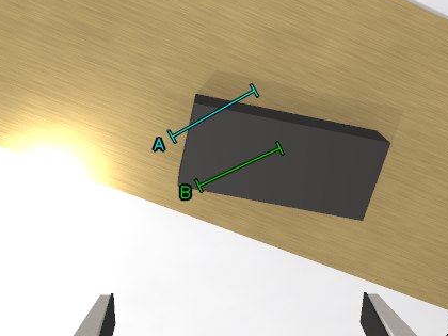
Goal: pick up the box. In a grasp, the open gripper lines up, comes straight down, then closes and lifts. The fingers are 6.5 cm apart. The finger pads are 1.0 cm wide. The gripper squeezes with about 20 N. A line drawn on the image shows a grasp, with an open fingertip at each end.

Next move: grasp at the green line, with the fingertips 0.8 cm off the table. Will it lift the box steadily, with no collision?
No
